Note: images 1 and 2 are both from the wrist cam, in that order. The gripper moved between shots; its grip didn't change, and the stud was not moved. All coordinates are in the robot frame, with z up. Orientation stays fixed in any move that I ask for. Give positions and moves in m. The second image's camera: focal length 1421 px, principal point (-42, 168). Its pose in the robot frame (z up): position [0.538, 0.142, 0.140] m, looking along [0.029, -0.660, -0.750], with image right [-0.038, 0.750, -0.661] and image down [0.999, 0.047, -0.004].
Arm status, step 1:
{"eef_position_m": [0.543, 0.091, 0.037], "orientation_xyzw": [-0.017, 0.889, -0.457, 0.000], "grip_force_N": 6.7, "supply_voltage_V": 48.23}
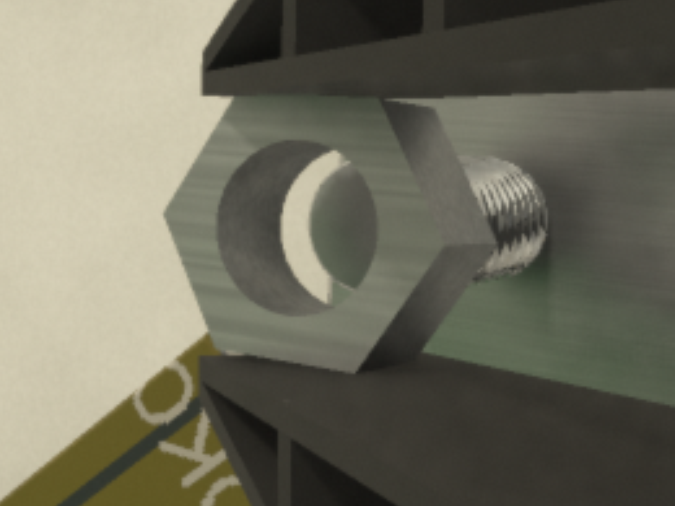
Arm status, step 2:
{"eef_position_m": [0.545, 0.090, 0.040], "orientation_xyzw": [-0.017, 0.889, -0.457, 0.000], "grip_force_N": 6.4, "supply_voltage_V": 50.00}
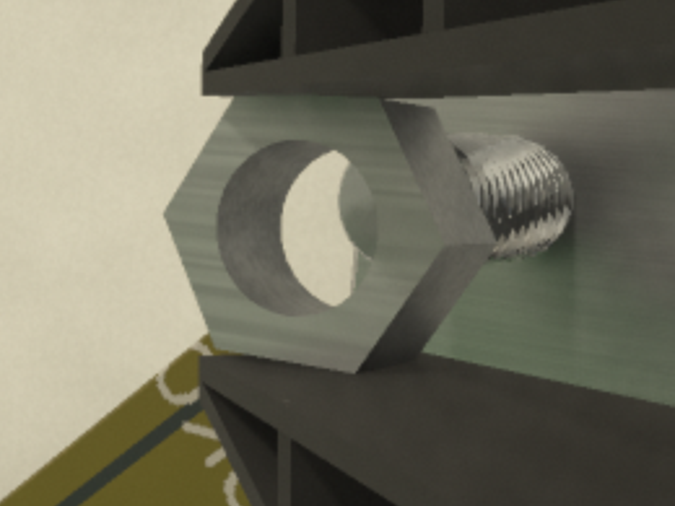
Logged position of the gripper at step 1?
[0.543, 0.091, 0.037]
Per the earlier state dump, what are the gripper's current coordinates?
[0.545, 0.090, 0.040]
